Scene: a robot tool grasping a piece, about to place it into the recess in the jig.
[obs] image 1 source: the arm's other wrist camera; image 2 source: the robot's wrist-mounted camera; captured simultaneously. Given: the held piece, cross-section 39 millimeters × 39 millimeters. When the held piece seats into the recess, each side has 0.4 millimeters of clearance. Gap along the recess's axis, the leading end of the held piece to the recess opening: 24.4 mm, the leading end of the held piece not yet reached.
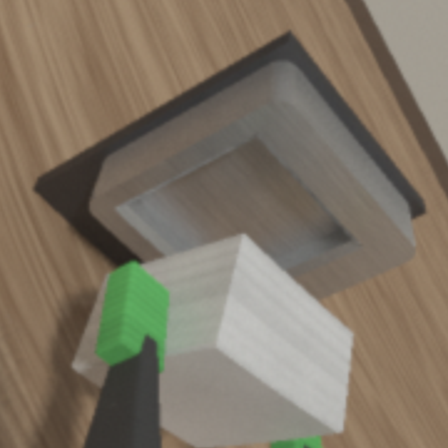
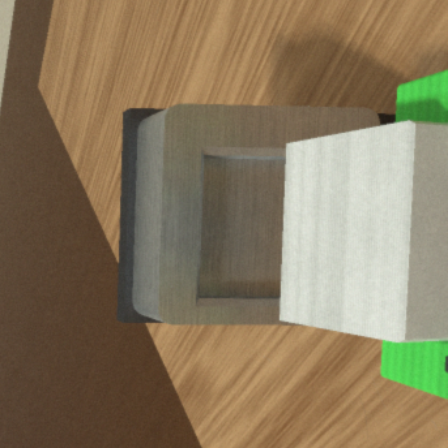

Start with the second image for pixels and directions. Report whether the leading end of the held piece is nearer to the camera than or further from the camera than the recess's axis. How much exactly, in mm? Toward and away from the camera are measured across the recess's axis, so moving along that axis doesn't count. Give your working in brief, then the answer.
The second image: leading end at (351, 233), recess at (276, 228)
The first image: leading end at (229, 304), recess at (239, 230)
Let g be the gap along the axis, d the offset away from the second image's camera, and s the offset downward in the second image
s ≈ 1.3 mm
In the second image it looks 14.4 mm out along the axis: 0.59 g + 0.8 d - 0.01 s = 14.4
In the first image it looks -0.8 mm across the axis (right is positive): -0.75 d - 0.66 s = -0.8
Solving: g = 24.5 mm, d = -0.1 mm
Answer: 0.1 mm nearer
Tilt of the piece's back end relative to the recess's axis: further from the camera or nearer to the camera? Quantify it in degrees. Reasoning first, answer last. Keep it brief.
If it were straight, the piece would be seen about 42° from end-on
It's seen about 51° from end-on
Its back end leans 51 - 42 = 9° further from the camera, so its leading end points nearer to the camera
Answer: 9° further
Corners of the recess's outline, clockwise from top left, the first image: (125, 210), (256, 142), (352, 245), (226, 300)
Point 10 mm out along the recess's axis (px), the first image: (236, 260)
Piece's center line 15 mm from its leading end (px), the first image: (215, 363)
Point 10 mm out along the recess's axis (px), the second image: (303, 227)
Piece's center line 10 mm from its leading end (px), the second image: (399, 233)
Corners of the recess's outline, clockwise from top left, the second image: (208, 154), (349, 156), (341, 300), (203, 299)
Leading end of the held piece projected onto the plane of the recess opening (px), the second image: (275, 232)
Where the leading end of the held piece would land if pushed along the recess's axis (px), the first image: (236, 227)
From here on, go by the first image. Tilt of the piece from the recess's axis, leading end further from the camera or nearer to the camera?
Nearer
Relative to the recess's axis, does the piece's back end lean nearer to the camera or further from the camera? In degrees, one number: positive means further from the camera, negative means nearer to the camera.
+7
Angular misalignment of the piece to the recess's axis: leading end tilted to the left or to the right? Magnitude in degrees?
7° right
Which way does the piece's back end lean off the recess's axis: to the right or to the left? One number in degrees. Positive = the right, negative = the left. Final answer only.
-7
